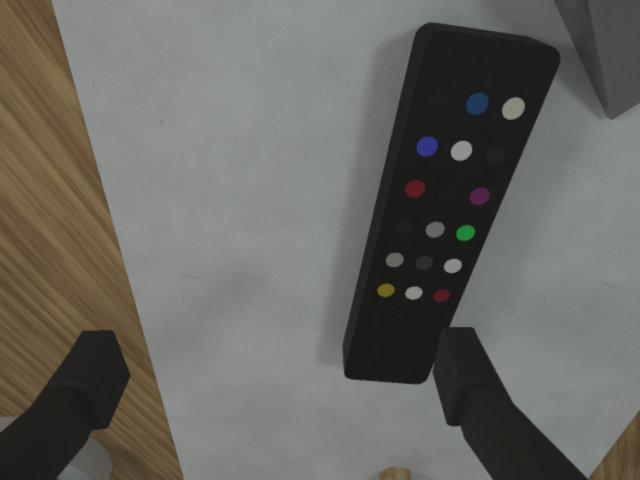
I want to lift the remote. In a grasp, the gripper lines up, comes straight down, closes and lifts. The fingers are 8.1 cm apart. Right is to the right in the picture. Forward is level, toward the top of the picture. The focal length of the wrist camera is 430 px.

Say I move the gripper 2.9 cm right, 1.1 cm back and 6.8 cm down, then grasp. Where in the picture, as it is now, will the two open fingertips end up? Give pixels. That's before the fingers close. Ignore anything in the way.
(264, 240) and (464, 238)

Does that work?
No
